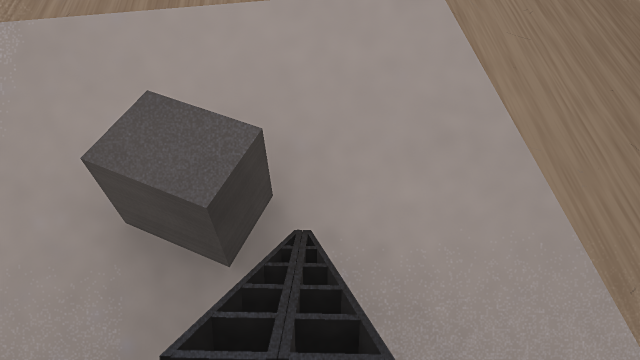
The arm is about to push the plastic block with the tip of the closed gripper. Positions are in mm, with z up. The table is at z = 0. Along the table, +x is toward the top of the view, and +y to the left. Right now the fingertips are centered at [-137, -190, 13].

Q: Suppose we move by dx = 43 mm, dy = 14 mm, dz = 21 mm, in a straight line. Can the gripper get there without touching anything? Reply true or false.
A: false
